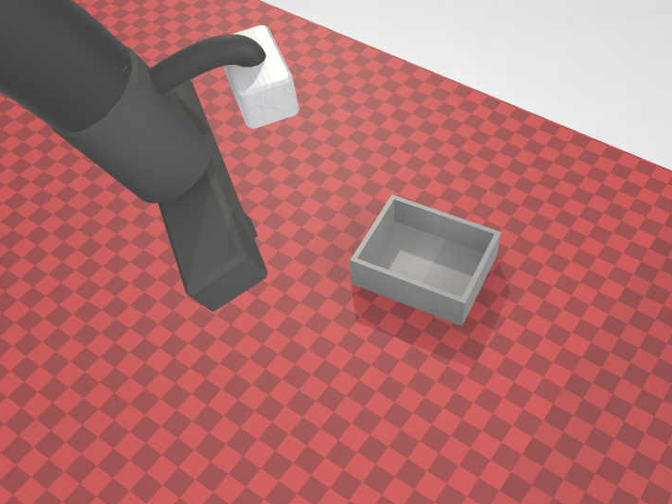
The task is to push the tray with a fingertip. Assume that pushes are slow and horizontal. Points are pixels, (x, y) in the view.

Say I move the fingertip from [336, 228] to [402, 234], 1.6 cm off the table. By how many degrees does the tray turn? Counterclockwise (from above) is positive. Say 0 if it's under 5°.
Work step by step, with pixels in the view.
In the view, it goes mostly right.
The center of mass is at [425, 261]. Projected to the push's height, it's at [425, 256].
The push's line passes above the center of mass.
Pushing right, above the center of mass, turns it clockwise.
Answer: -11
